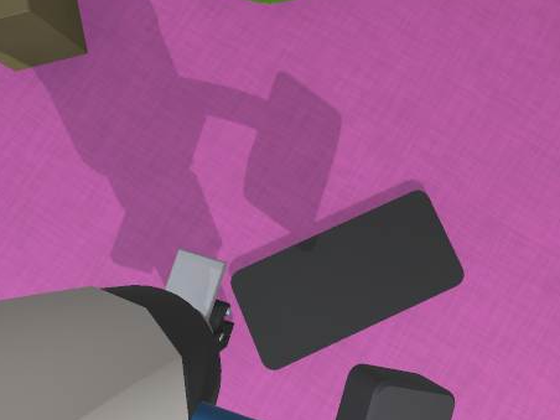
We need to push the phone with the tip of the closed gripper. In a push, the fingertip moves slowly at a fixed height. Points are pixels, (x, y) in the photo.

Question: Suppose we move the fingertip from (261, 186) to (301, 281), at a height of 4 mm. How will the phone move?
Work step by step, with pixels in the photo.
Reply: In the photo, it goes mostly down.
The center of mass is at (347, 277).
The push's line passes left of the center of mass.
Pushing down, left of the center of mass, turns it counterclockwise.
Answer: It slides, and turns counterclockwise by about 20° (seen from above).
